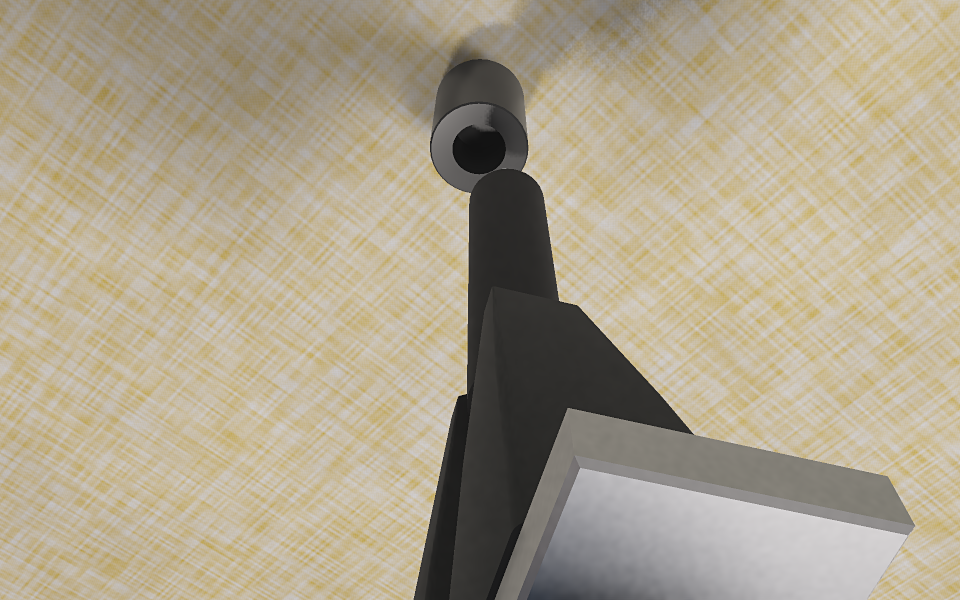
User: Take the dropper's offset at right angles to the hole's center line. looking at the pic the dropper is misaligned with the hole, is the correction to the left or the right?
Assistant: to the left
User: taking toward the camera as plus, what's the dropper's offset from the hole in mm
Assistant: -1.6 mm
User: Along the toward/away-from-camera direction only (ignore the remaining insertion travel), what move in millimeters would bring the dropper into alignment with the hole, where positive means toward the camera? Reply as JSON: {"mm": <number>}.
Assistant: {"mm": 1.6}
